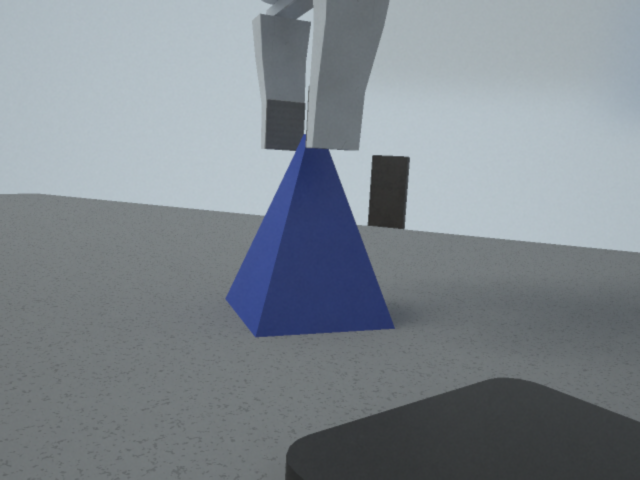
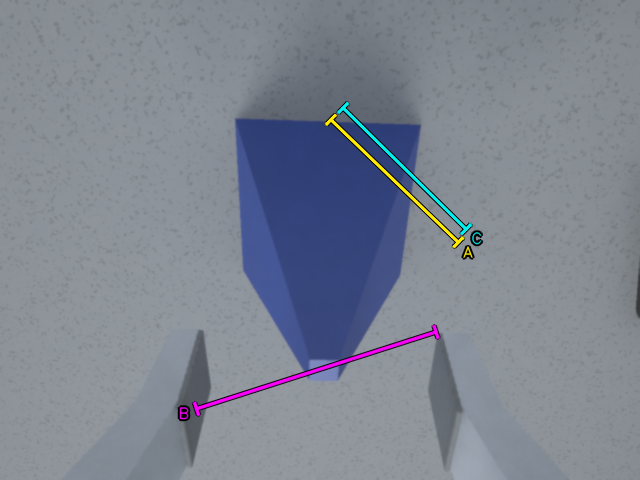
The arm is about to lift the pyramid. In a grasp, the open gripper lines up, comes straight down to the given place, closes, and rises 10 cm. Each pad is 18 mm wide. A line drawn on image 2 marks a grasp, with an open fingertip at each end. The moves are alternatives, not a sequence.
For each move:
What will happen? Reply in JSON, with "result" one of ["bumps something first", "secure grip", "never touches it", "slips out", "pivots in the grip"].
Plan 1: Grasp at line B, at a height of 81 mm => {"result": "never touches it"}
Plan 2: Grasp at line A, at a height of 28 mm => {"result": "slips out"}
